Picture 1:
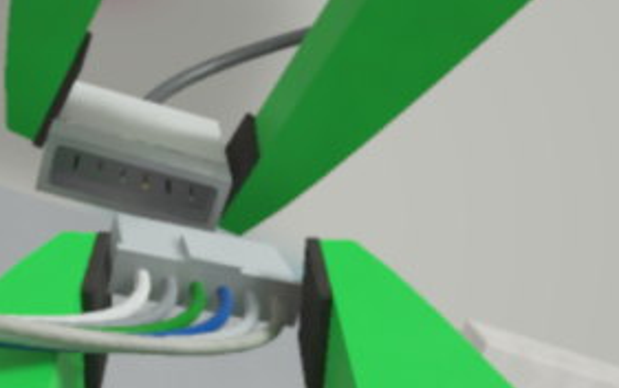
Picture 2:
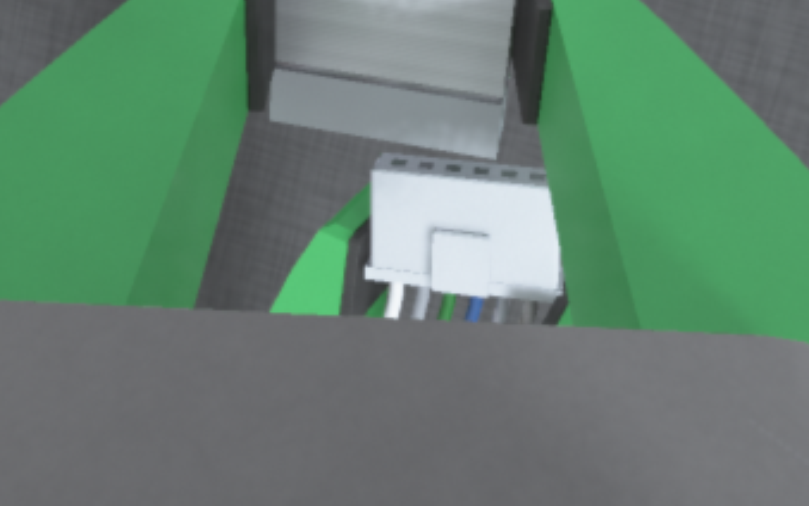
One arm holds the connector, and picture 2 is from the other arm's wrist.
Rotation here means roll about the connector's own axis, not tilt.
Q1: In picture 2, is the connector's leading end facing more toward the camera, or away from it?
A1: Toward
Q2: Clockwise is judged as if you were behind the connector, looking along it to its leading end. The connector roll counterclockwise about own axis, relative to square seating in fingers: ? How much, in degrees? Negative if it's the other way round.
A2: -14
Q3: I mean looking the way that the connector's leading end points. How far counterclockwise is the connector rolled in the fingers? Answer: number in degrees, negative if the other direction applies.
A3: -14
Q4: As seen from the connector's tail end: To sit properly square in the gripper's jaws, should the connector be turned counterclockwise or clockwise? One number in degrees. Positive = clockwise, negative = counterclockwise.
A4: -14
